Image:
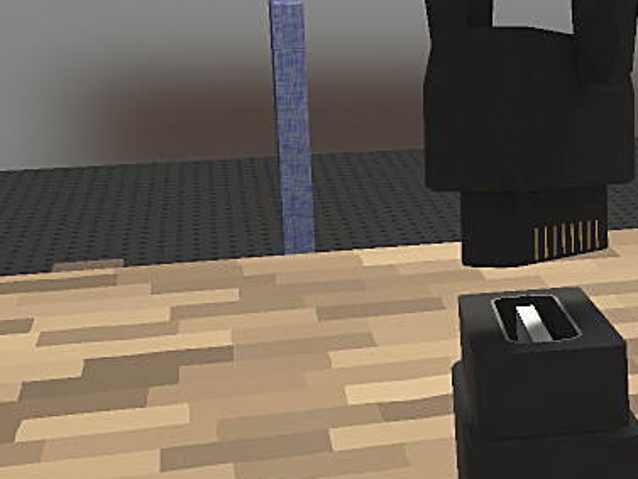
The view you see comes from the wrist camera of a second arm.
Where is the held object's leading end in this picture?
[539, 256]

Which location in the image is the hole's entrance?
[533, 316]

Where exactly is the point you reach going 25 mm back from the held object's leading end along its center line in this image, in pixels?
[535, 47]

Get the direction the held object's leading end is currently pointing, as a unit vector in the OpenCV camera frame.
[0.02, 1.00, 0.06]

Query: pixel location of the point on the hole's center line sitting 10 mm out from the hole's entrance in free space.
[529, 237]

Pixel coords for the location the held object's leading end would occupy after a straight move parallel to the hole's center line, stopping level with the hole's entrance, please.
[543, 323]

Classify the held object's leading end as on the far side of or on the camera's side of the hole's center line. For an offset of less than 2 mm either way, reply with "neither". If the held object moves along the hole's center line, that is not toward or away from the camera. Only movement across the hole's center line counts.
camera's side

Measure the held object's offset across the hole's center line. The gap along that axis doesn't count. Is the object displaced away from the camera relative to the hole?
No

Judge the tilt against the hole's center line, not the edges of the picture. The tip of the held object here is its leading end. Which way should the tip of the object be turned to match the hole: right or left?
Right

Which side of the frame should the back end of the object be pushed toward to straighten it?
Left

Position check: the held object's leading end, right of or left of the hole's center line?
right

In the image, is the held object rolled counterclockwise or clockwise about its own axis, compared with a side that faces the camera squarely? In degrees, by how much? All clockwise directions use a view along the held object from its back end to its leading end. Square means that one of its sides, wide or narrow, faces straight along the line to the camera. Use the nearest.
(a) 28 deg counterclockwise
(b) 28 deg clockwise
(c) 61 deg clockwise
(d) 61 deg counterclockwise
b

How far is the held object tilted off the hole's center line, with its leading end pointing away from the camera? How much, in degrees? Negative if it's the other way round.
-4

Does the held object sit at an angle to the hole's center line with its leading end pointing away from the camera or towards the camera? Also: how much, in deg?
towards, 4 deg

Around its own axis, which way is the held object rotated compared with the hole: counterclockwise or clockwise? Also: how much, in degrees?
clockwise, 34 deg
